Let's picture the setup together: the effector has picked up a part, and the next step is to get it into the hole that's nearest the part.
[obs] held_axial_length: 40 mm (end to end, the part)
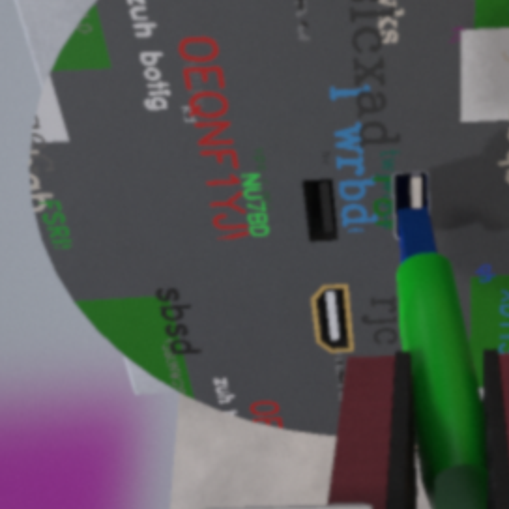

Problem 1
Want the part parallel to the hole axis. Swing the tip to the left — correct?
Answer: No

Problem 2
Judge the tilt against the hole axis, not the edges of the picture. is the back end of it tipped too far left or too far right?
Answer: right

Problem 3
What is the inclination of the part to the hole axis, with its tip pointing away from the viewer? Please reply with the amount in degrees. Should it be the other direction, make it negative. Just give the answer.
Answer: -5

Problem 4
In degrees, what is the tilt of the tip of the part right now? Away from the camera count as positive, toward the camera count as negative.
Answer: -5°

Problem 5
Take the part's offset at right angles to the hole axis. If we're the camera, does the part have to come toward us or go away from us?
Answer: toward us

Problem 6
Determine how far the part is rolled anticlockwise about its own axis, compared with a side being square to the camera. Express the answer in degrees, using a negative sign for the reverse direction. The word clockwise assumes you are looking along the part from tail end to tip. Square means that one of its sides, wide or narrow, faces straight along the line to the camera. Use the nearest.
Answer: -6
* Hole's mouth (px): (411, 206)
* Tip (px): (414, 236)
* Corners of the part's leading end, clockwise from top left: (397, 208), (428, 205), (429, 262), (400, 265)
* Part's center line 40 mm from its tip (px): (460, 496)
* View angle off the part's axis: 45 degrees
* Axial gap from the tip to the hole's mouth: 6 mm
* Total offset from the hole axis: 1 mm
